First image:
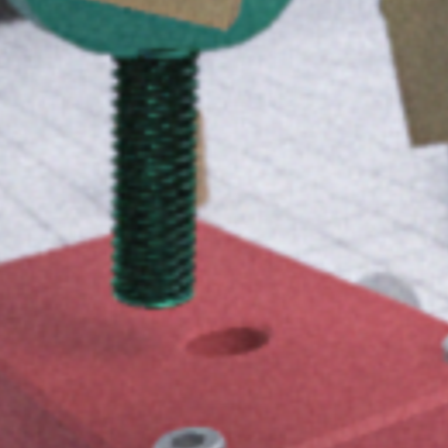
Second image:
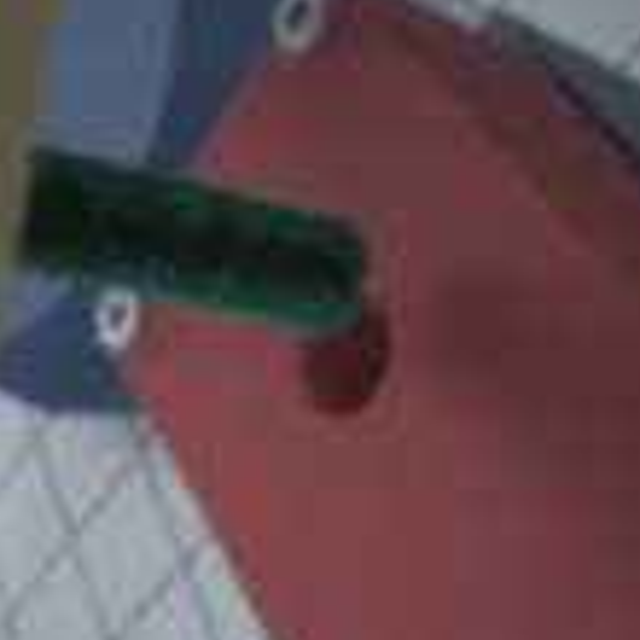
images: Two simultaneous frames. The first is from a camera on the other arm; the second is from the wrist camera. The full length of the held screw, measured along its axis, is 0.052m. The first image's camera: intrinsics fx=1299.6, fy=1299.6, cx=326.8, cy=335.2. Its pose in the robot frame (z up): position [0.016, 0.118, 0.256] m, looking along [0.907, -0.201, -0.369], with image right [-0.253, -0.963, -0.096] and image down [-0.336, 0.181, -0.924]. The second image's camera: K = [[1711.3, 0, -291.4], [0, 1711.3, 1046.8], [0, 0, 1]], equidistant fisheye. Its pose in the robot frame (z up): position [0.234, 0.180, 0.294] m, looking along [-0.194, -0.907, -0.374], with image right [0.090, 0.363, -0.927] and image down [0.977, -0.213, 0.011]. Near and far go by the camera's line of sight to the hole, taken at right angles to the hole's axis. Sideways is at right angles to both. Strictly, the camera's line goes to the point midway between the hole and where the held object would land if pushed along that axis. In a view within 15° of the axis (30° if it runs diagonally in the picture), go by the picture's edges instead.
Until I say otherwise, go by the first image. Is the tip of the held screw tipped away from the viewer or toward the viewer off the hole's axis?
Away
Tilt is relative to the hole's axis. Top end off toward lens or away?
toward
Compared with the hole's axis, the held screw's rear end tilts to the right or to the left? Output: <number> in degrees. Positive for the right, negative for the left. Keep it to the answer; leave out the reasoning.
+9
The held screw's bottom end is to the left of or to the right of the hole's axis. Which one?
Left
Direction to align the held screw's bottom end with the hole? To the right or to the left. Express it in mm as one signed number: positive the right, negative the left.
+7.8
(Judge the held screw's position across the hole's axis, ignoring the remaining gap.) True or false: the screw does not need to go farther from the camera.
False
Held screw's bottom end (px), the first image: (153, 295)
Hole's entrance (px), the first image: (226, 338)
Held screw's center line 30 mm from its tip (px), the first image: (156, 32)
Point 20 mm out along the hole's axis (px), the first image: (204, 175)
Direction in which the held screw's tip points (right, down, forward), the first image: [-0.06, 0.92, 0.39]
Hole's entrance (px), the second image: (342, 353)
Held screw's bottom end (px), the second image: (335, 275)
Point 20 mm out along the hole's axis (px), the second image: (145, 298)
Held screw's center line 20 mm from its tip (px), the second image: (99, 223)
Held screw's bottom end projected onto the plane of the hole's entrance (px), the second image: (402, 297)
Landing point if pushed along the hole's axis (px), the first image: (161, 352)
